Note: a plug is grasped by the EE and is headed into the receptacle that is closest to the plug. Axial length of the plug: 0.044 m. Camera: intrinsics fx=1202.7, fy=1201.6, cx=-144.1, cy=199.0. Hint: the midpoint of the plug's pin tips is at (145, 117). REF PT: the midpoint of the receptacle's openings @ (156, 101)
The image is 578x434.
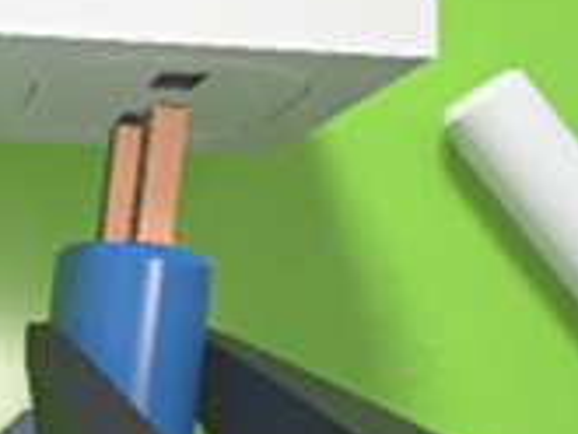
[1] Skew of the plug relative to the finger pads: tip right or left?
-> right
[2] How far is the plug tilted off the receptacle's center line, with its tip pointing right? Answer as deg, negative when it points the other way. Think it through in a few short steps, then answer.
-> Tip at (145, 117)
30 mm back along its center line: (118, 337)
If it were straight, that would be at (139, 339)
The difference has a component of 20.7 px left
At about 7.72 px/mm, that's 20.7 / 7.72 = 2.7 mm
Its back end leans asin(2.7 / 30) = 5° that way, so its tip points right
=> 5
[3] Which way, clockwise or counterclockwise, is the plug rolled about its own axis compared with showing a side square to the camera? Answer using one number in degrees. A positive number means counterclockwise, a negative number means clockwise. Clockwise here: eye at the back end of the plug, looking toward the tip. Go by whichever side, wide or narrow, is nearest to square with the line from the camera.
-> -12
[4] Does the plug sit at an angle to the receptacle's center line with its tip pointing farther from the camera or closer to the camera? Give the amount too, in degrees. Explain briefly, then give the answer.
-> If it were straight, the plug would be seen about 77° from end-on
It's seen about 82° from end-on
Its back end leans 82 - 77 = 5° farther from the camera, so its tip points closer to the camera
=> closer, 5 degrees
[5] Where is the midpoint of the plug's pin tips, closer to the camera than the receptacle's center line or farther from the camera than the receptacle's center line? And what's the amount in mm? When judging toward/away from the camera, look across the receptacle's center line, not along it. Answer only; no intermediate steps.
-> farther, 2.0 mm
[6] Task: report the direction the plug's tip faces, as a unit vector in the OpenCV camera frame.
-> [0.13, -0.99, 0.05]
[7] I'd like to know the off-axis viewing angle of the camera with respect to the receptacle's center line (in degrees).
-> 76 degrees
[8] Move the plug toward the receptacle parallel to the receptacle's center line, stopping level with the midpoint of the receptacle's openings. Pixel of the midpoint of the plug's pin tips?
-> (145, 105)
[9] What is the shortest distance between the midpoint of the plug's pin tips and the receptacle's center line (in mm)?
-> 2.5 mm
